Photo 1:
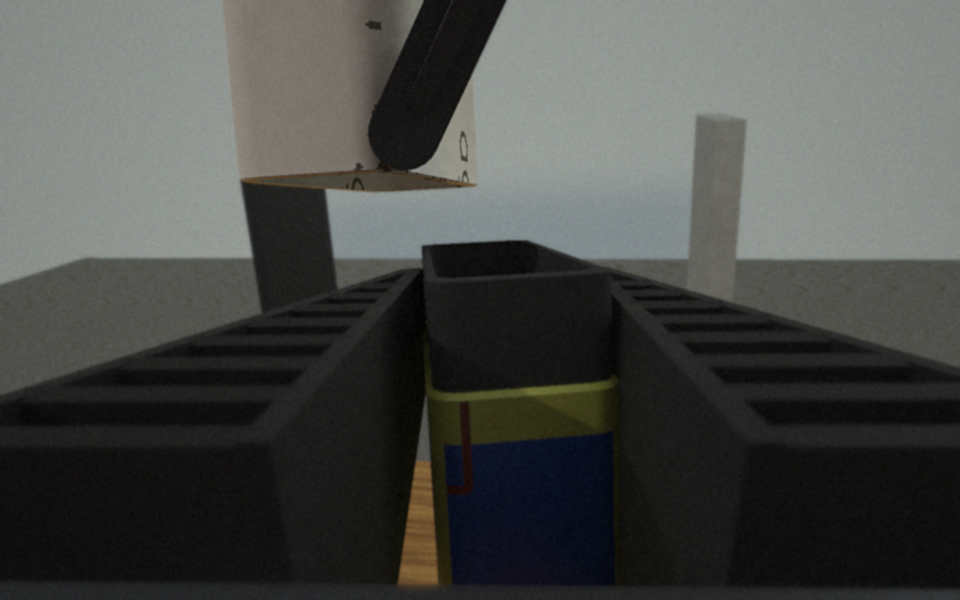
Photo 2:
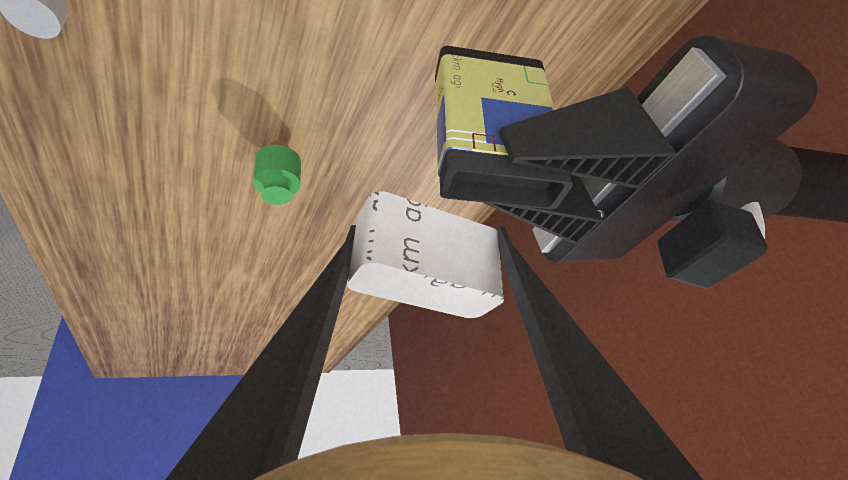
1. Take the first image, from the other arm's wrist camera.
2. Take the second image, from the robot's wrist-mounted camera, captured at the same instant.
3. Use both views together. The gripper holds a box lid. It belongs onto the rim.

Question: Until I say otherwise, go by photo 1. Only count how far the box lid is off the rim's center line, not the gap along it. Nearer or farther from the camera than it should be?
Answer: farther

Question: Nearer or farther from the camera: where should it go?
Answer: nearer

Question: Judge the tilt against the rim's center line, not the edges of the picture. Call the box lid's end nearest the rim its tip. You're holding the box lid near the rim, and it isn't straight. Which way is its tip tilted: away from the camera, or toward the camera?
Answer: toward

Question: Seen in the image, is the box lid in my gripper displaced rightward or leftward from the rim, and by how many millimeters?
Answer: Leftward, 16.7 mm

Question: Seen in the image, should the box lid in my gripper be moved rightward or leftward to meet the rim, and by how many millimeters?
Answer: Rightward, 16.7 mm
